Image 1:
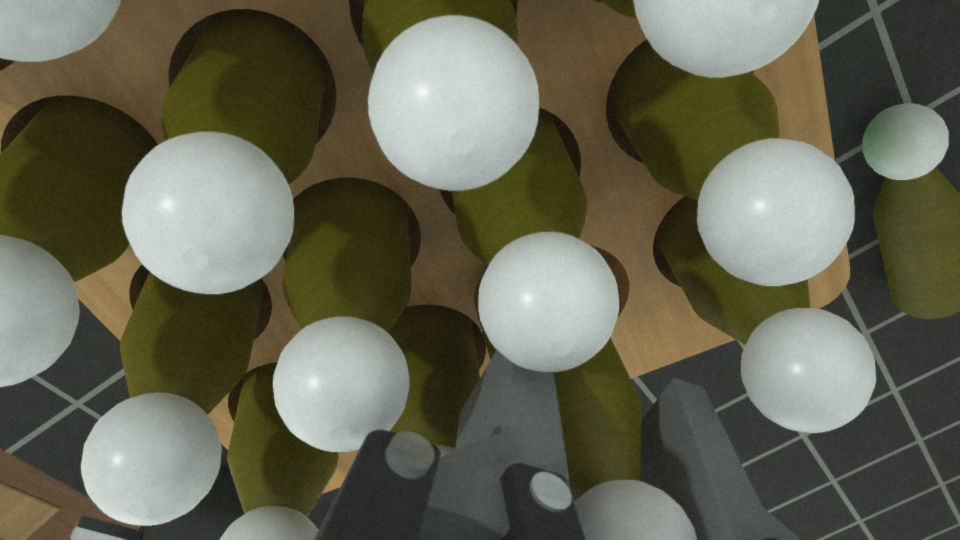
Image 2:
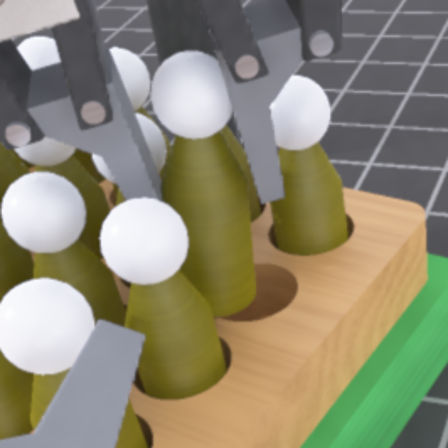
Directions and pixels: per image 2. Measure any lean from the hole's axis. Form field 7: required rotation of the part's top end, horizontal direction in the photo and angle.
Left, 5.5°

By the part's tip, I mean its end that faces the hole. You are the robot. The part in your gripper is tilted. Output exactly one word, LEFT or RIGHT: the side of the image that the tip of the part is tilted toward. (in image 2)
LEFT

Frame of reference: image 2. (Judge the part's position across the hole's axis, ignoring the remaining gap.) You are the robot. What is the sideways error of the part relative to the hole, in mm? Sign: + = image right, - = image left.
-8.4 mm
